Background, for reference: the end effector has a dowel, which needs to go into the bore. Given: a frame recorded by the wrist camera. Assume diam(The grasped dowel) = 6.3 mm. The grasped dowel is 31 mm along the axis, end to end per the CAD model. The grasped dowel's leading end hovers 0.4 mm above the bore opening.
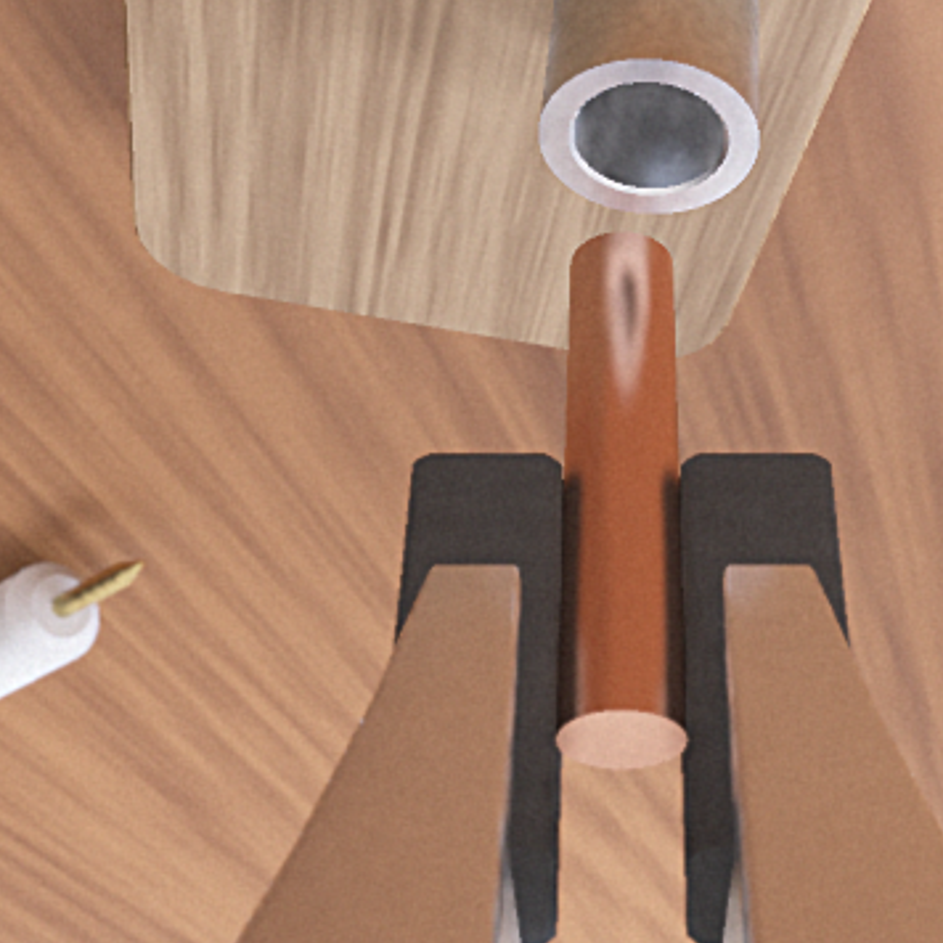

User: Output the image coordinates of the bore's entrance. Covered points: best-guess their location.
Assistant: [648, 140]
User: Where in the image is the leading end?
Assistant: [621, 267]
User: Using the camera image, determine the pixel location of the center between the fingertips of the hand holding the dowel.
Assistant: [621, 510]
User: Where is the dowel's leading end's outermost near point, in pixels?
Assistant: [623, 231]
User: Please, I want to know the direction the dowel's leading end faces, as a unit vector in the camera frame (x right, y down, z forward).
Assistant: [0.00, -0.76, 0.65]
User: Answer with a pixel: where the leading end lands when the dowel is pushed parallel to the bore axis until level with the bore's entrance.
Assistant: [622, 262]
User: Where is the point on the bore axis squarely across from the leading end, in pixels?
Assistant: [648, 145]
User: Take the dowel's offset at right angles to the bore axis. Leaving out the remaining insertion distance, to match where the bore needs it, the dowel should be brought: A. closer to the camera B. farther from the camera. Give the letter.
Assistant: A
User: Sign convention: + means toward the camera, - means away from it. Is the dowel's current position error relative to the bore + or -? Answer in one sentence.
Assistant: The error is -.
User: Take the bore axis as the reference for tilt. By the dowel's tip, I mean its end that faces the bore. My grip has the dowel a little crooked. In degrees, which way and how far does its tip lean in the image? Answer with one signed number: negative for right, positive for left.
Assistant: 3°
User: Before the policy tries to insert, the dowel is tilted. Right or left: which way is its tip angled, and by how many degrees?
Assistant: Left, 3 degrees
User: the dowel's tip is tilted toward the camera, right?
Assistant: no
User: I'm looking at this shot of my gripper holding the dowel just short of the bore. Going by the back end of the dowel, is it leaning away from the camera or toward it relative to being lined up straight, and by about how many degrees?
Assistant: Toward the camera, 3°
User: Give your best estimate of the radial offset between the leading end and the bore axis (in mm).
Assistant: 10.8 mm
